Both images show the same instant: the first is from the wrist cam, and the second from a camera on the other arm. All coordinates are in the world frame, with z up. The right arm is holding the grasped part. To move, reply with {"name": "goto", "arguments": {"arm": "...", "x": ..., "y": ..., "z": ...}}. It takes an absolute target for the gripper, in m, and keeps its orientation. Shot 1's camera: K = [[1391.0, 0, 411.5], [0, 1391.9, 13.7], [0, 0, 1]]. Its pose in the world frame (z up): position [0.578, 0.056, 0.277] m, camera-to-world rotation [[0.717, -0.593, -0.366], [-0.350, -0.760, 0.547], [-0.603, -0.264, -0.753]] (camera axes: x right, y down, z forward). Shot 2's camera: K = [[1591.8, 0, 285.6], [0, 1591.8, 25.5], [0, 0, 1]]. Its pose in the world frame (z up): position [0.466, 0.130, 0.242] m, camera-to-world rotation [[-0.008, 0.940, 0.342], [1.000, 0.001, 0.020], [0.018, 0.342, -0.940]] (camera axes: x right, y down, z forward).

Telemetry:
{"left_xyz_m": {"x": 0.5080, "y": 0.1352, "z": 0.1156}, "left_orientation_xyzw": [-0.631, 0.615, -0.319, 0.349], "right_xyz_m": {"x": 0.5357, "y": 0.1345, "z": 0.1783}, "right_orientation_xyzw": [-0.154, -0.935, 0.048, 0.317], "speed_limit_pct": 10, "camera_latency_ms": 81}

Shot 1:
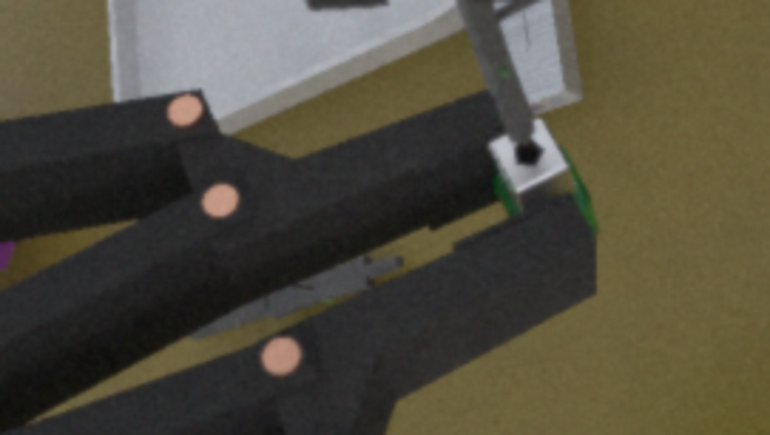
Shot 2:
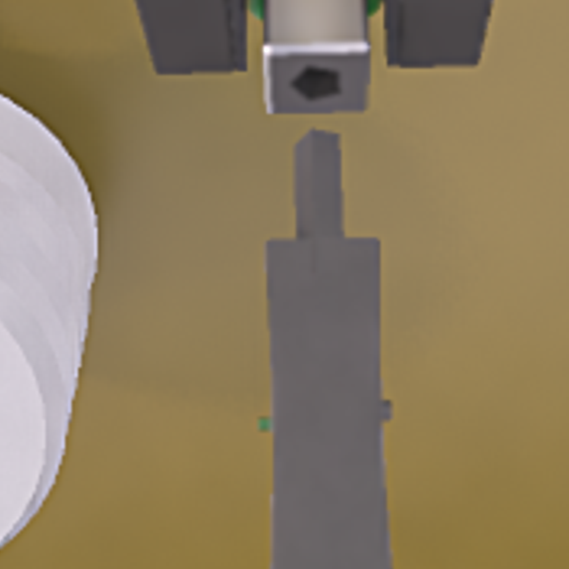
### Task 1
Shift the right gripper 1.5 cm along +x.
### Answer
{"name": "goto", "arguments": {"arm": "right", "x": 0.5507, "y": 0.1345, "z": 0.1783}}
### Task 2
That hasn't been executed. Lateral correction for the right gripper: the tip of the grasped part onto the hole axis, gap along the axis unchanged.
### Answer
{"name": "goto", "arguments": {"arm": "right", "x": 0.5357, "y": 0.1344, "z": 0.1783}}
